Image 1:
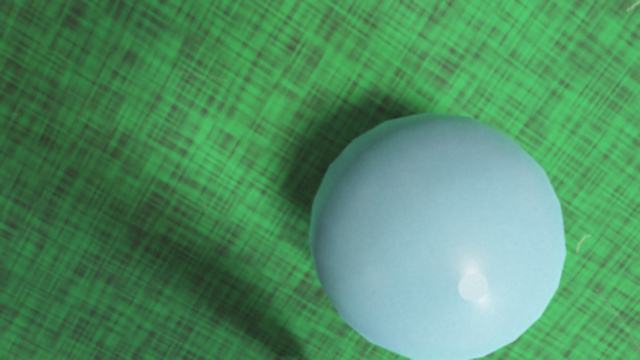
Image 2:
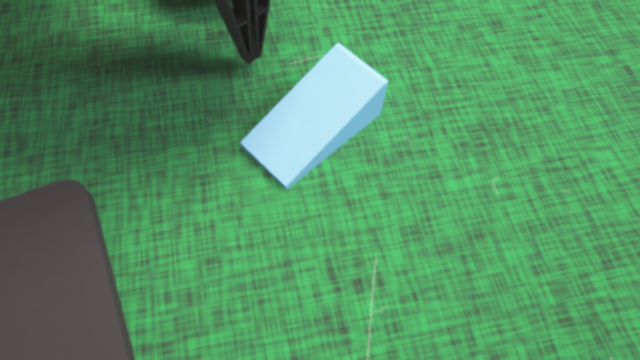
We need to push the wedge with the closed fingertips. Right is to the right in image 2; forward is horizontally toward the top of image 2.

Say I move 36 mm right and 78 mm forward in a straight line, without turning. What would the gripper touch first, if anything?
Nothing
